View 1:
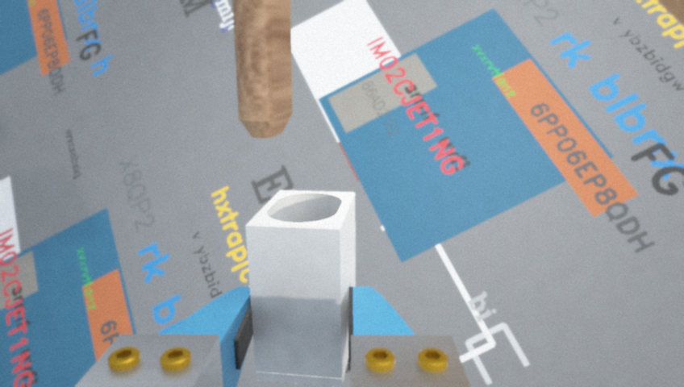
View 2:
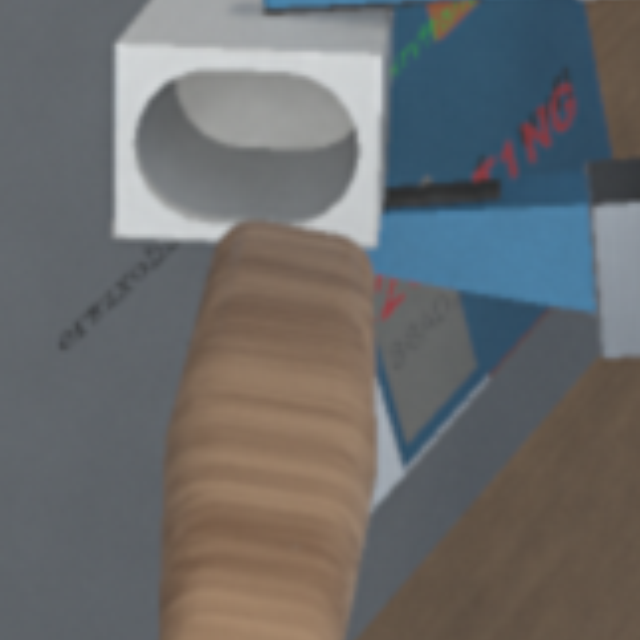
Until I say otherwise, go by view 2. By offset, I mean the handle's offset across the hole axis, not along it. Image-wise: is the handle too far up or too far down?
Too far down

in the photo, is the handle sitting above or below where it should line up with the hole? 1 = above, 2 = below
2

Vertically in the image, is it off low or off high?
Low

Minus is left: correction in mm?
-5.9 mm

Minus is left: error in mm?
5.9 mm

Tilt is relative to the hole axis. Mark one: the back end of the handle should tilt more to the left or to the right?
left

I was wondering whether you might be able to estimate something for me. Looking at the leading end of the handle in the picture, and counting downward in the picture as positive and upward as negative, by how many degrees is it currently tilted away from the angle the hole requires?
+2°

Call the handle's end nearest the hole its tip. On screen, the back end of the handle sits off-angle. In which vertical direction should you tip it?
Down

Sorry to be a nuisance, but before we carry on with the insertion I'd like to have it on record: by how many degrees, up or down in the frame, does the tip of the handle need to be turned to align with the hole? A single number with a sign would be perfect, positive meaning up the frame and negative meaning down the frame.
+2°

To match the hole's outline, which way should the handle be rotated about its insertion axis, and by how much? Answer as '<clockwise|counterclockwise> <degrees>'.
counterclockwise 8

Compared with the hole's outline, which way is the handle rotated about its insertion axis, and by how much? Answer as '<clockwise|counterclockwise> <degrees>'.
clockwise 8

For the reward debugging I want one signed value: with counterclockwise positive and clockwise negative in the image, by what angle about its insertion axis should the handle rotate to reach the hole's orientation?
8°
